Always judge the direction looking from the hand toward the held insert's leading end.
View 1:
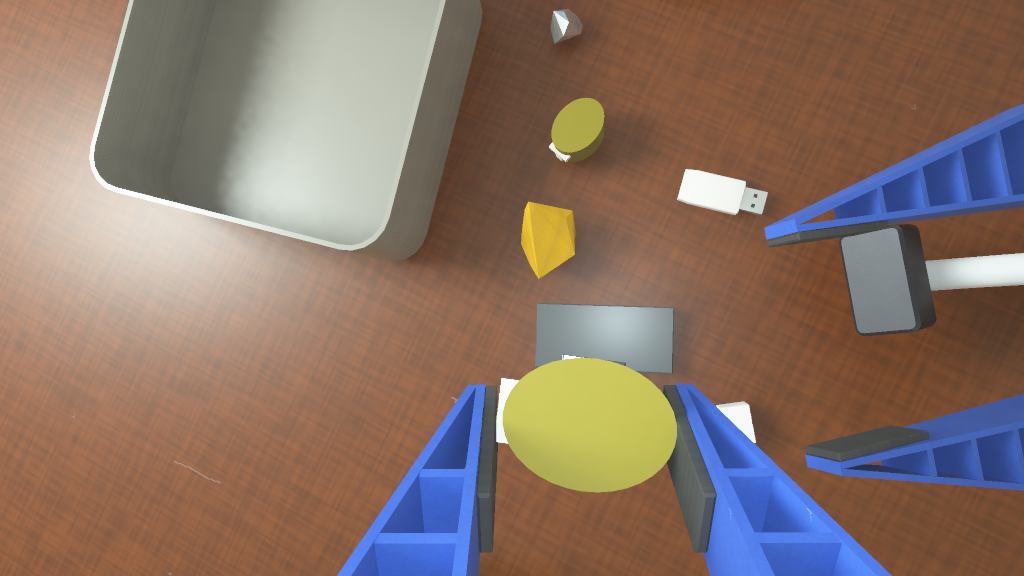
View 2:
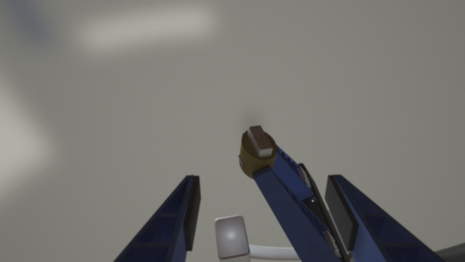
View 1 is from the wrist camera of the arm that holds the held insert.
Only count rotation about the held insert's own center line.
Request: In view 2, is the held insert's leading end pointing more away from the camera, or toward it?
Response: toward

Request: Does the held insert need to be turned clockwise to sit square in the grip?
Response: no
